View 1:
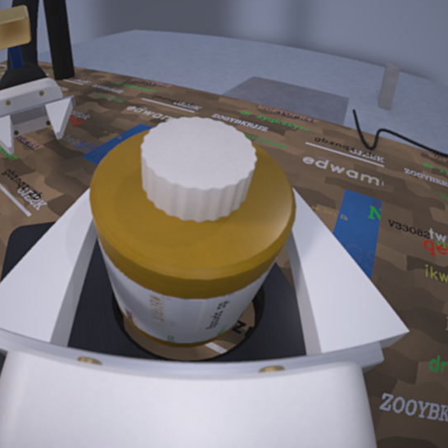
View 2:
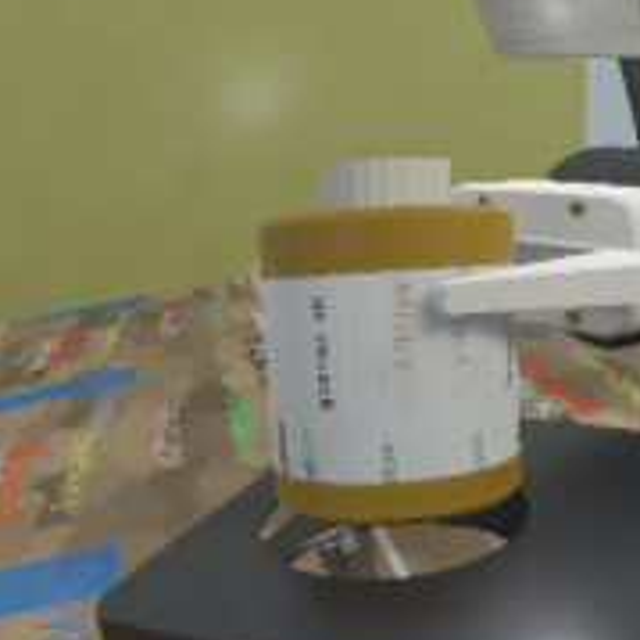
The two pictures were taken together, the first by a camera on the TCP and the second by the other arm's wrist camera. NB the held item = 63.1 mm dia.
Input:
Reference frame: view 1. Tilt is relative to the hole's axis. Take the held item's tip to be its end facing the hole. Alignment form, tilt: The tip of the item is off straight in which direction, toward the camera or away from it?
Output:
The tip is off straight by 8° away from the camera.
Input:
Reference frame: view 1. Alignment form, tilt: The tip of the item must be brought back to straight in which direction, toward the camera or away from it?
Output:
The tip must be brought back 8° toward the camera.
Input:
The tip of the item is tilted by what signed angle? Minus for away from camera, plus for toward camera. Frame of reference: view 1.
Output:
-8°
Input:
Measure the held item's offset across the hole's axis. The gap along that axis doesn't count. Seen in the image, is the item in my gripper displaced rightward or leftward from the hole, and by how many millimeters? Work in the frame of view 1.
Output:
Leftward, 2.8 mm
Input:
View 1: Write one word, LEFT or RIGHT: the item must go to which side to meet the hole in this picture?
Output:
RIGHT
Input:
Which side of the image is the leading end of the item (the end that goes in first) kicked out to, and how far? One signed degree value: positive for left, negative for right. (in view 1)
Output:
5°
